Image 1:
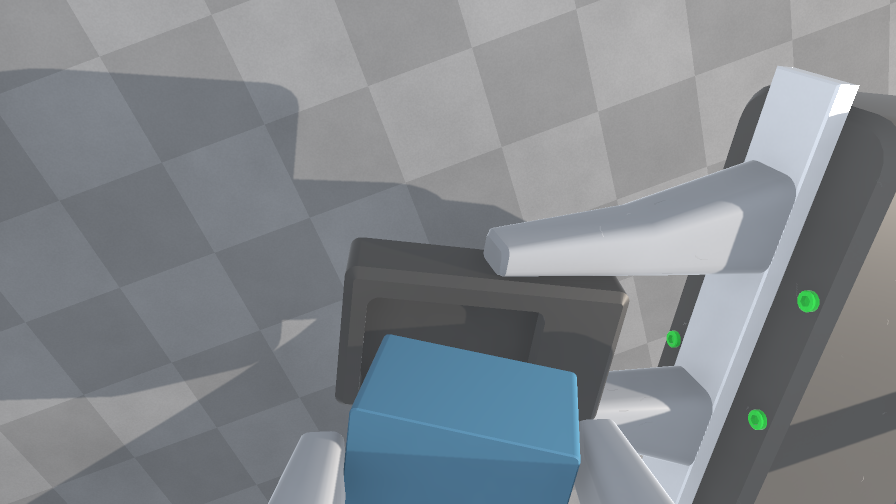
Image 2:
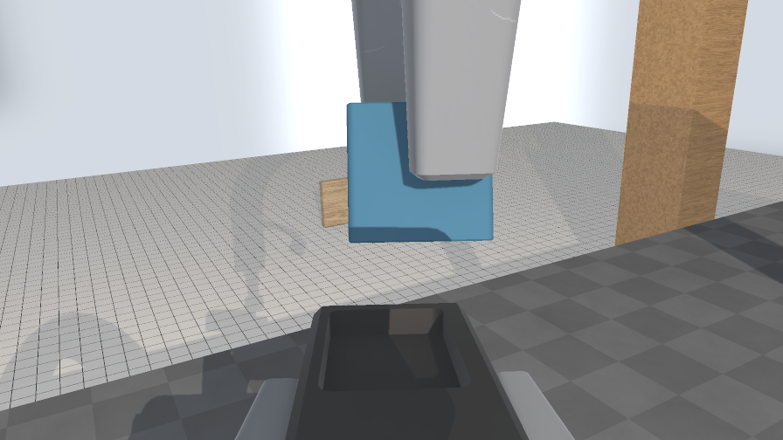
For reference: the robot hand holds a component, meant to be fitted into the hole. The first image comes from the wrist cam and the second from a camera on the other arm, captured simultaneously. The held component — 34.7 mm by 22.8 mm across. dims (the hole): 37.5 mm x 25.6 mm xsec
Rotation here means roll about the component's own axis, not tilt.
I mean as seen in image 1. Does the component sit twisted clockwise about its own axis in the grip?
yes
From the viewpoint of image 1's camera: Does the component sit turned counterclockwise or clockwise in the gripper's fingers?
clockwise
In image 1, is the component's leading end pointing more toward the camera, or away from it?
away
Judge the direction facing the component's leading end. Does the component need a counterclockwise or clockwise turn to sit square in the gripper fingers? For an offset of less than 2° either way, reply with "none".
clockwise
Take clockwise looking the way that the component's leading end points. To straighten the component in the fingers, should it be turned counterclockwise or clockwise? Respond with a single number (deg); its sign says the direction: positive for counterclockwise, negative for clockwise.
9
